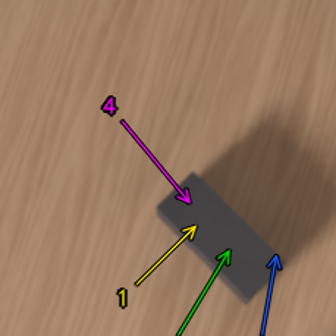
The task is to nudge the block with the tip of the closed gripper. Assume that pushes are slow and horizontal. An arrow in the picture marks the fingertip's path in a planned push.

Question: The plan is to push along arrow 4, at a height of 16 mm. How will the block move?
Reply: It slides along with almost no turn.
